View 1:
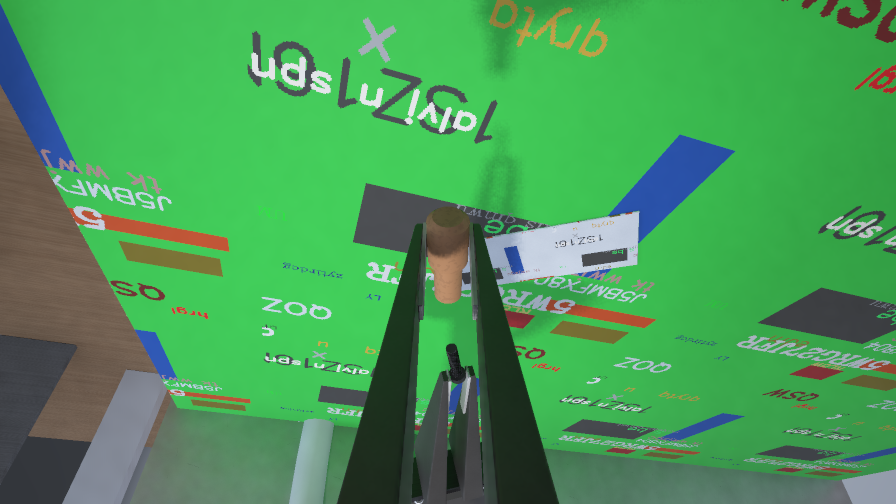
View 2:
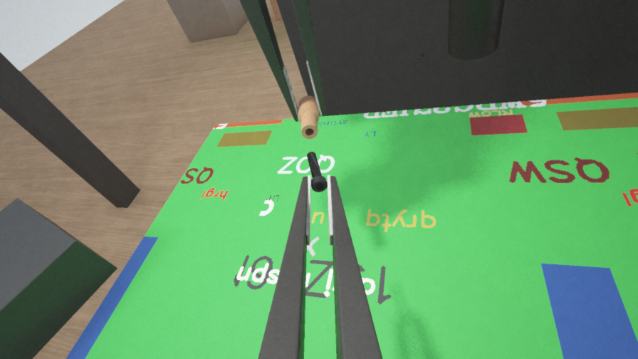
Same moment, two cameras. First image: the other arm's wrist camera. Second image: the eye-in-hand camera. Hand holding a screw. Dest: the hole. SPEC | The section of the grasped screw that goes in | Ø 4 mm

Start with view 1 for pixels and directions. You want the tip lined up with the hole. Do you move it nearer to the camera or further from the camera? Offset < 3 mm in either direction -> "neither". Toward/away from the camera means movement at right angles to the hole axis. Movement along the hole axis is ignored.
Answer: further
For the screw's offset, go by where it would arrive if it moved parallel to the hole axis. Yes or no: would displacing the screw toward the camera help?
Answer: No
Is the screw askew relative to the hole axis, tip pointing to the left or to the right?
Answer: left
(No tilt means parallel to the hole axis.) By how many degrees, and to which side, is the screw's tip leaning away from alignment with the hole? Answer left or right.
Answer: 7 degrees, left
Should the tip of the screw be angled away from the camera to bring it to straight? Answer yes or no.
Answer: yes
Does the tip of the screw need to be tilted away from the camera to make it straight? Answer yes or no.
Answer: yes
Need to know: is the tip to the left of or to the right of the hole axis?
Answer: right
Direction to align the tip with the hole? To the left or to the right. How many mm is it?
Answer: left, 1.1 mm
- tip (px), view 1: (451,348)
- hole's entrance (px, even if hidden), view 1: (448,292)
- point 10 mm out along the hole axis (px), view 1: (448,312)
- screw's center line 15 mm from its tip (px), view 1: (456,369)
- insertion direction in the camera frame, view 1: [0.00, -0.69, -0.72]
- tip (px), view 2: (311,155)
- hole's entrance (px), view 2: (309,132)
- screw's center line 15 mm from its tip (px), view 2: (317,176)
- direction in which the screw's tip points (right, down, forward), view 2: [-0.17, -0.63, 0.76]
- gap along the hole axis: 25.1 mm
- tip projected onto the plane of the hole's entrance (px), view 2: (309,125)
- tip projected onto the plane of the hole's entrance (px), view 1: (451,302)
